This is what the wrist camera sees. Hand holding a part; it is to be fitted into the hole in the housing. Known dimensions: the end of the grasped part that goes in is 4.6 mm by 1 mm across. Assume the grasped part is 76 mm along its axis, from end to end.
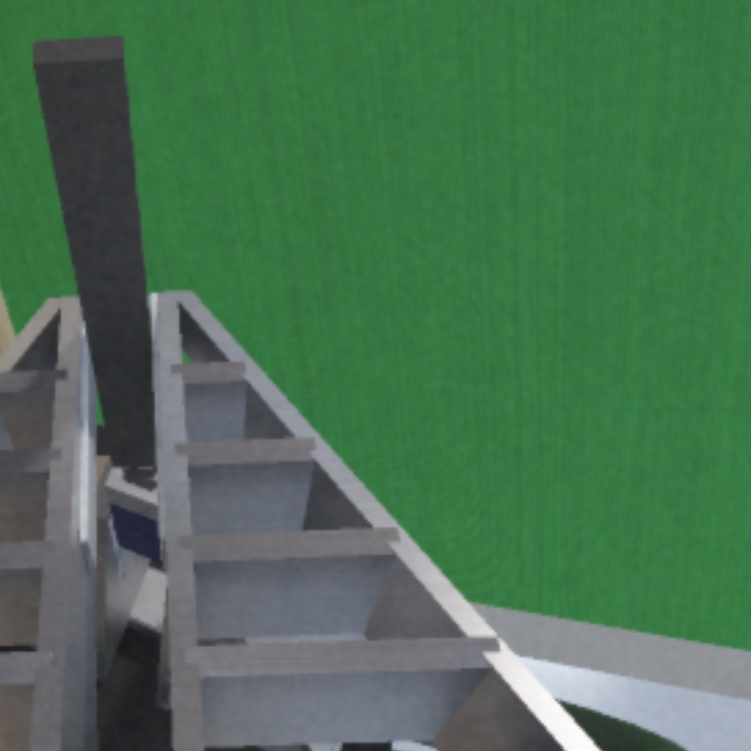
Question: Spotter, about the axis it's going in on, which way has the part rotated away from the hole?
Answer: Counterclockwise

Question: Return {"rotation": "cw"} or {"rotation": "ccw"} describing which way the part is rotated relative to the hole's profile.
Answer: {"rotation": "ccw"}

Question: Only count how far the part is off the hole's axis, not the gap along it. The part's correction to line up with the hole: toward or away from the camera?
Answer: Away

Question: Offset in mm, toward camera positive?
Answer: 1.1 mm

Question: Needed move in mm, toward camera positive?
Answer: -1.1 mm
